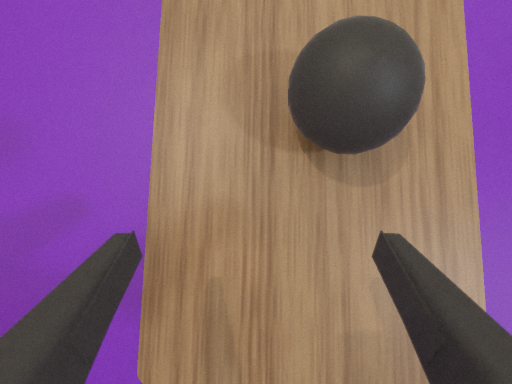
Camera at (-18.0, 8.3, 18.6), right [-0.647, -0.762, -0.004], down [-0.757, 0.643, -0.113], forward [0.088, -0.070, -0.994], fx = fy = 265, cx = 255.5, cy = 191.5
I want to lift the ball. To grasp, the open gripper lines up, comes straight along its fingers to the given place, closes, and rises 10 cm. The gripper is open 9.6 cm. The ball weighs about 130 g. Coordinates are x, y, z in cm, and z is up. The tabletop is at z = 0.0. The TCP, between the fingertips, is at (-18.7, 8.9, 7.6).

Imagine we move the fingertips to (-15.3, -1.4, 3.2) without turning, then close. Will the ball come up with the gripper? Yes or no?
Yes

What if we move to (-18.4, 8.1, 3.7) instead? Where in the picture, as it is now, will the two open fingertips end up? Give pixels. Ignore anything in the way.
(178, 225) and (351, 225)

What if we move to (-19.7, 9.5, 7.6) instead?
(141, 273) and (381, 273)
